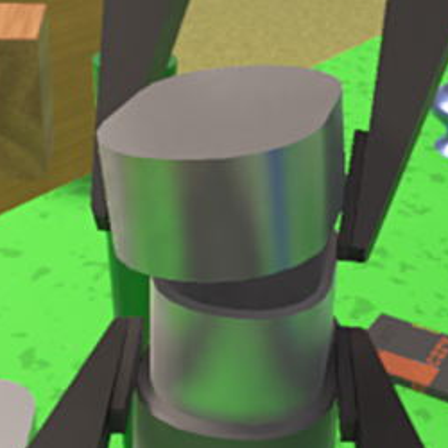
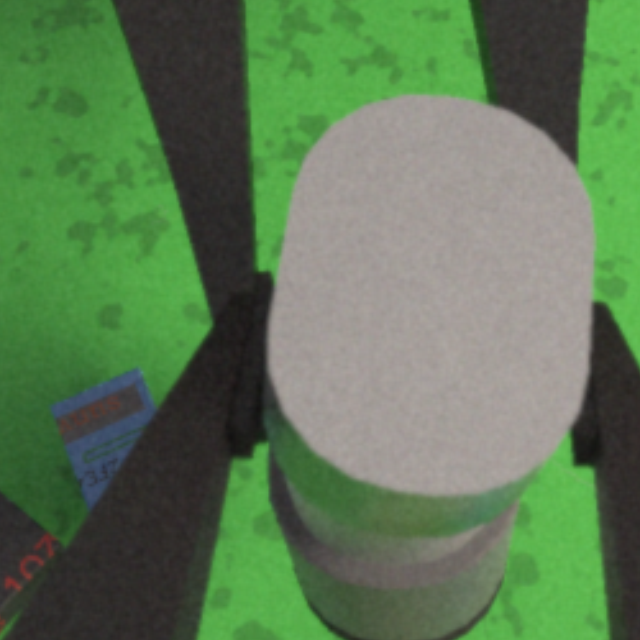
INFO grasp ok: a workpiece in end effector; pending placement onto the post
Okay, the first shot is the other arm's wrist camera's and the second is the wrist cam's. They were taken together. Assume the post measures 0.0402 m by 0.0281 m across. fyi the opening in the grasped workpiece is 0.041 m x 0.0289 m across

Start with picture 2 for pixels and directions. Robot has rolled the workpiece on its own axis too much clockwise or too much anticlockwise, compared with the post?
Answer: clockwise
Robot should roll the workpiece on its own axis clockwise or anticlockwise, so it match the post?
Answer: anticlockwise
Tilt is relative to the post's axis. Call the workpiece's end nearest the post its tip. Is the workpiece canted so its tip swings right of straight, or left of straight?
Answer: Left
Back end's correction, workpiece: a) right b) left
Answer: b
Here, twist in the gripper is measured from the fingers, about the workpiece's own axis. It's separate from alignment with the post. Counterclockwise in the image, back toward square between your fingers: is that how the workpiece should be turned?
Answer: Yes
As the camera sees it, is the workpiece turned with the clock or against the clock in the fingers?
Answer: with
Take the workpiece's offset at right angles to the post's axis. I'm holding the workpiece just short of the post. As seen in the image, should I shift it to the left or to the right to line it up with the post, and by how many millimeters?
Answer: To the left, 2.6 mm
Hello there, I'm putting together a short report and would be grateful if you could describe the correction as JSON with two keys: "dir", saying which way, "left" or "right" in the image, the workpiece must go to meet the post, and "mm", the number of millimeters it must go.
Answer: {"dir": "left", "mm": 2.6}
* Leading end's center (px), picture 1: (235, 215)
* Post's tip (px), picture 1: (250, 253)
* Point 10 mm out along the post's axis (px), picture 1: (253, 197)
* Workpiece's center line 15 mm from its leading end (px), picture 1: (227, 126)
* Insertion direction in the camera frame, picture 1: [-0.06, 0.90, 0.43]
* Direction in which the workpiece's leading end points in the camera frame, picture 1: [0.07, 0.91, 0.41]
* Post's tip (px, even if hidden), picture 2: (395, 360)
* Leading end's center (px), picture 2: (416, 341)
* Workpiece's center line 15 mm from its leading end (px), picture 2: (433, 291)
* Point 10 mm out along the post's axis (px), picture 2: (393, 329)
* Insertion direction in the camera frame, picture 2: [-0.03, 0.50, 0.87]
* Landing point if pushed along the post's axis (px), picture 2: (417, 361)
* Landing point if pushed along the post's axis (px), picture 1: (234, 251)
